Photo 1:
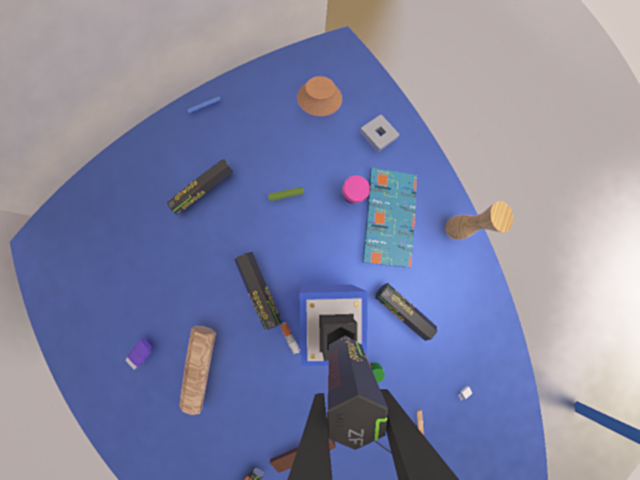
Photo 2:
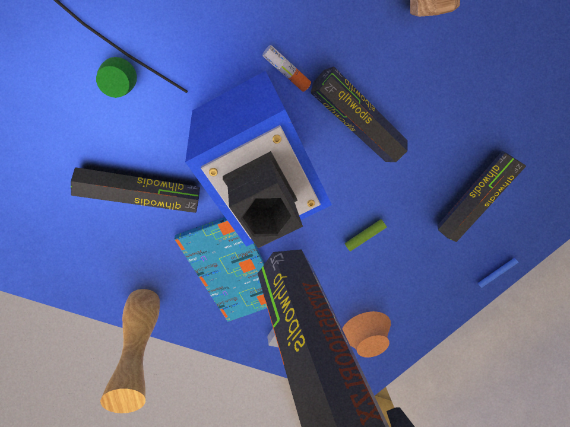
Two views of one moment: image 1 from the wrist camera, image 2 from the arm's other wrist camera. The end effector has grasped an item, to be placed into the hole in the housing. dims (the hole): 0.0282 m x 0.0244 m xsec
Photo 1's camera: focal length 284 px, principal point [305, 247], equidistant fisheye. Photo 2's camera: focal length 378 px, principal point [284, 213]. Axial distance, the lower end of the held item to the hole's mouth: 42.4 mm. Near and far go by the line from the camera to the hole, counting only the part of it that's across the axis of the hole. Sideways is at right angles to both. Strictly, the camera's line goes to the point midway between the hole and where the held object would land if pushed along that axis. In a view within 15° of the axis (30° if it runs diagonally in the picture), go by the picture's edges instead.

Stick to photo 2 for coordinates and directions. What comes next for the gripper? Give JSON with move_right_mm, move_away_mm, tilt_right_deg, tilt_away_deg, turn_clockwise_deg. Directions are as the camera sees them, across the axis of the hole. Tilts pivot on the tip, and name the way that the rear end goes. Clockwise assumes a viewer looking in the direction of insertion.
{"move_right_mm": -3.0, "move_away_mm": -2.8, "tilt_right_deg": -5, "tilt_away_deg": 0, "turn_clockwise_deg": 0}
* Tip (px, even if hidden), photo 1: [345, 353]
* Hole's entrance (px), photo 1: [340, 342]
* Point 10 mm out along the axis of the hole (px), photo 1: [342, 345]
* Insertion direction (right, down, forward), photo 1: [0.00, 0.06, 1.00]
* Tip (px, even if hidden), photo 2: [285, 269]
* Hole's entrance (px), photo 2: [267, 217]
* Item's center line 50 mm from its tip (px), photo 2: [318, 355]
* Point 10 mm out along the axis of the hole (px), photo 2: [269, 227]
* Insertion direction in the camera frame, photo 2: [-0.16, -0.54, 0.82]
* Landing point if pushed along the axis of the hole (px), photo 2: [273, 220]
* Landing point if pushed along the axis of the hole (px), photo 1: [338, 338]
